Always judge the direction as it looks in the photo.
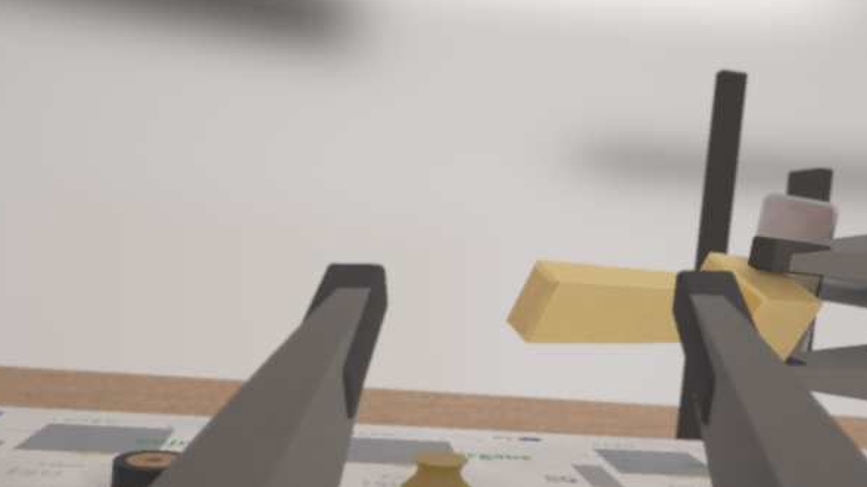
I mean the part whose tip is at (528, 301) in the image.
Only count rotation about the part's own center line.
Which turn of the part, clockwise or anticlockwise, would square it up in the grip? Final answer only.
Anticlockwise
